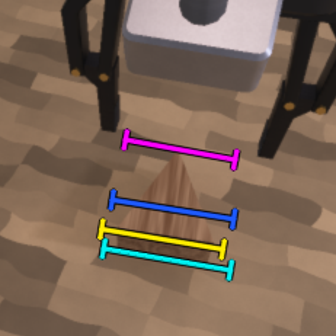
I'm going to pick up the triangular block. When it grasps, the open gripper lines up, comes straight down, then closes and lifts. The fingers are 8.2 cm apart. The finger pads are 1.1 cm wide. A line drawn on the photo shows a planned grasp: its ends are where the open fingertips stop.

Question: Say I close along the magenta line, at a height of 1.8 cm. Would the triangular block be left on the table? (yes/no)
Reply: yes
